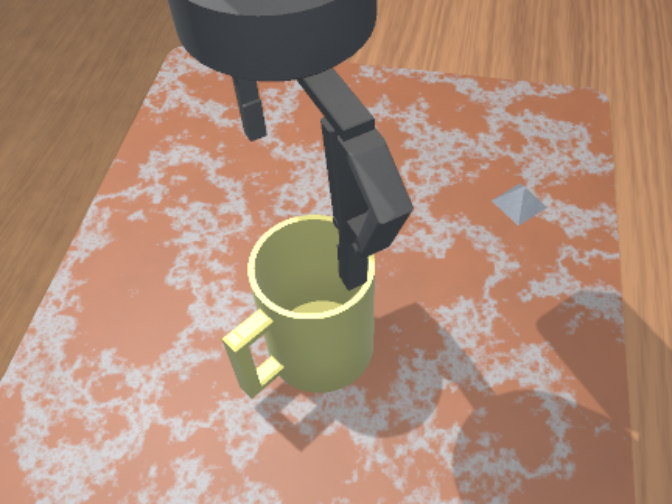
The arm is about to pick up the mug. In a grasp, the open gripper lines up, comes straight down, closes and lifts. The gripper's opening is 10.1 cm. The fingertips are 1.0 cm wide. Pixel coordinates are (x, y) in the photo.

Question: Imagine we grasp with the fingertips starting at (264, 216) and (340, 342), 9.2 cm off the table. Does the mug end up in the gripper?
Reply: Yes
